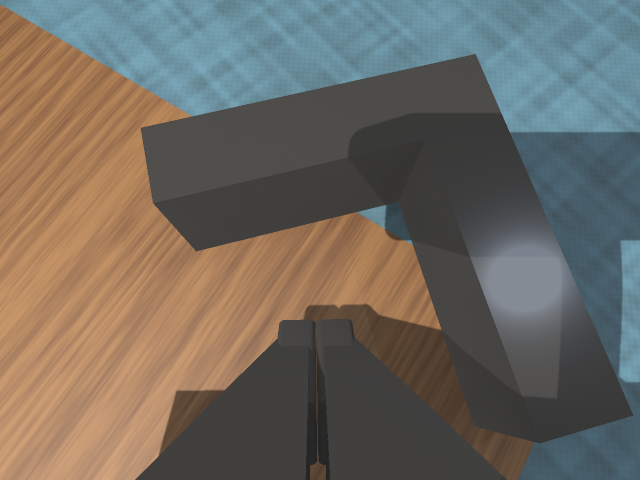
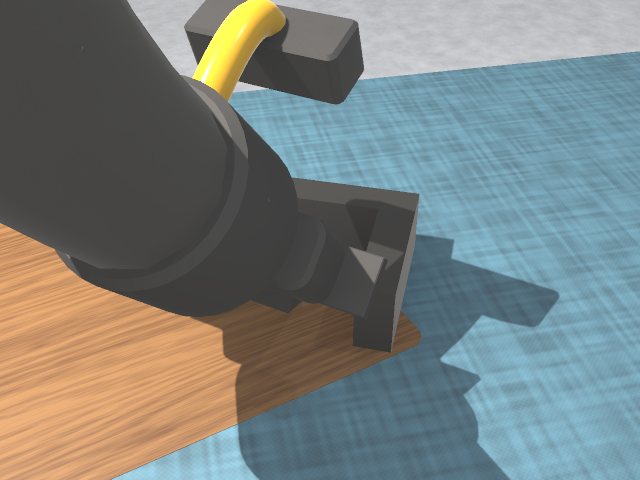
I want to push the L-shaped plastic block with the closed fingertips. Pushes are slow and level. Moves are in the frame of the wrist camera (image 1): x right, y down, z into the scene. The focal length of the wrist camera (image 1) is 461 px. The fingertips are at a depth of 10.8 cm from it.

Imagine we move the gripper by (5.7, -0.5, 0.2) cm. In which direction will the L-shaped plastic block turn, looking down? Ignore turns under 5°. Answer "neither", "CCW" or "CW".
CCW
